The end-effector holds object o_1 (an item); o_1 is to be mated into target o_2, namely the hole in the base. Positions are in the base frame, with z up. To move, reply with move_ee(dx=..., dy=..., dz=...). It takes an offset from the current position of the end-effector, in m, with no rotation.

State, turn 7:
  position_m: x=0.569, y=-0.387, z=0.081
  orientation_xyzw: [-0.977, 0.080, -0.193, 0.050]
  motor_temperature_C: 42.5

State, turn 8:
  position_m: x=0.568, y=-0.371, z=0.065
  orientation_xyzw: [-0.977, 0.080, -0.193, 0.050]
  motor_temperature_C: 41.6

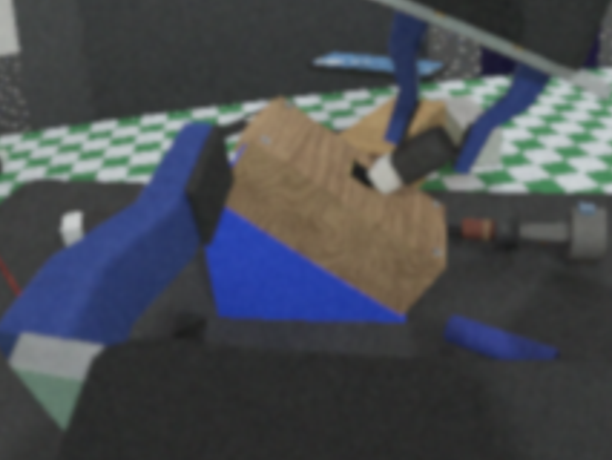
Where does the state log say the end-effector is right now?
x=0.568, y=-0.371, z=0.065
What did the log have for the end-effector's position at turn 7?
x=0.569, y=-0.387, z=0.081
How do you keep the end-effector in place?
move_ee(dx=0.000, dy=0.000, dz=0.000)
